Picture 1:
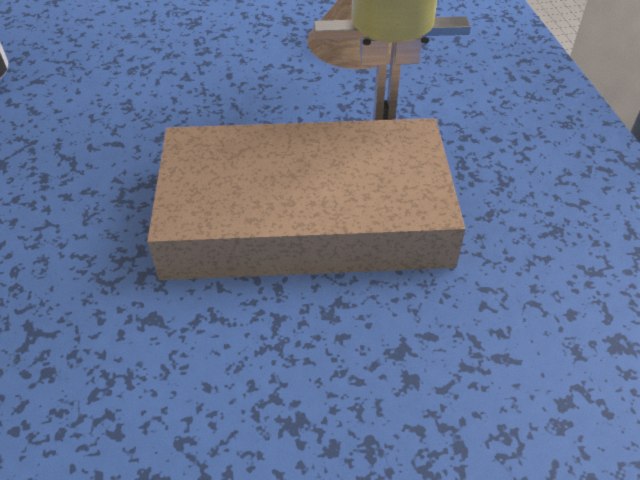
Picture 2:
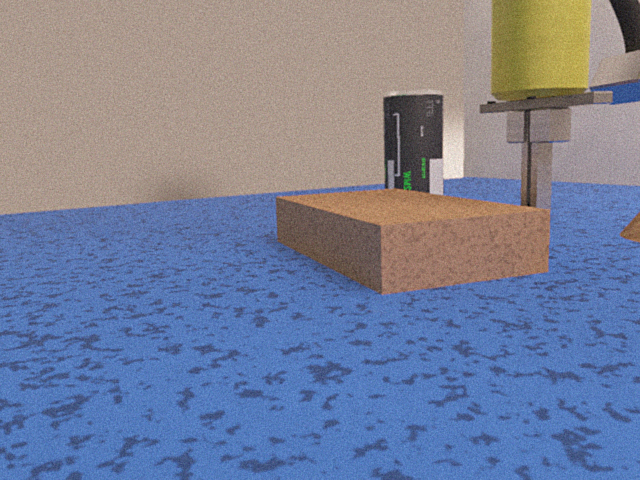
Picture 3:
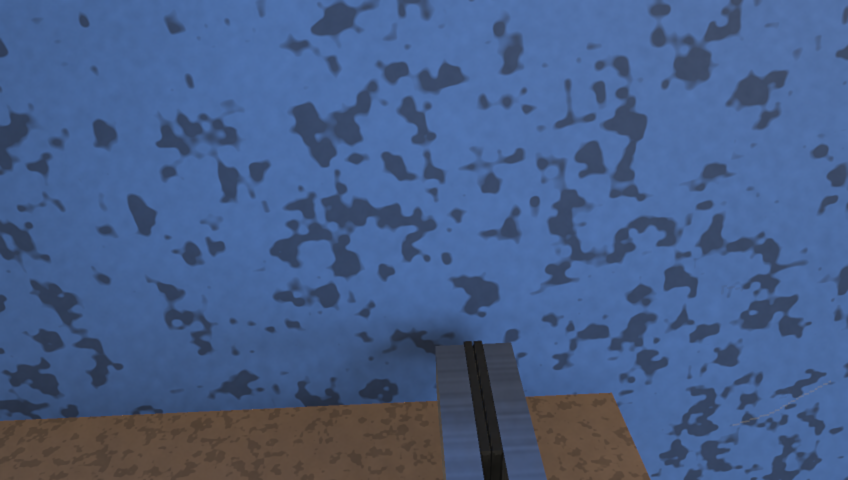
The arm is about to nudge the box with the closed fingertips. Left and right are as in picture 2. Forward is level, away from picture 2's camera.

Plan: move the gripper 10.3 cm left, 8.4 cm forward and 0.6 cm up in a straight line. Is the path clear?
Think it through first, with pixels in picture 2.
Path of the gripper's tip: (534, 246) to (351, 222)
Height above the table: 0.8 cm to 1.3 cm
After 2.4 cm, a finger hits the box at (488, 241).
Answer: No
